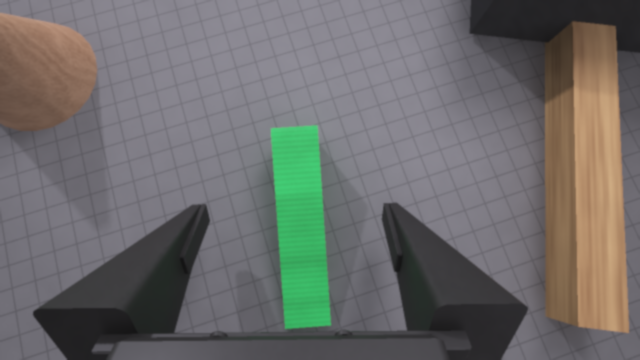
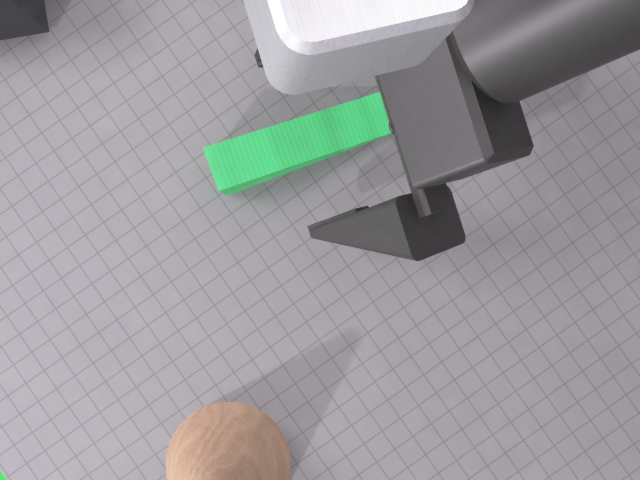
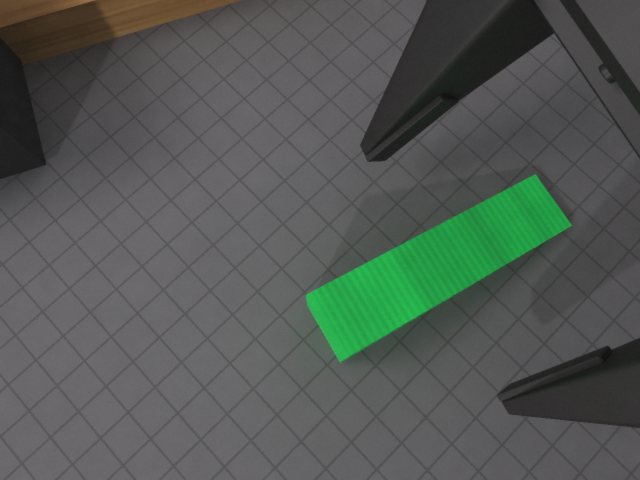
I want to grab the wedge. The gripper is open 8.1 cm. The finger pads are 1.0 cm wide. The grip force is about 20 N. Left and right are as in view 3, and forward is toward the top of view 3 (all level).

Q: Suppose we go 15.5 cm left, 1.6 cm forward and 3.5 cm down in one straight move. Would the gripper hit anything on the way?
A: Yes
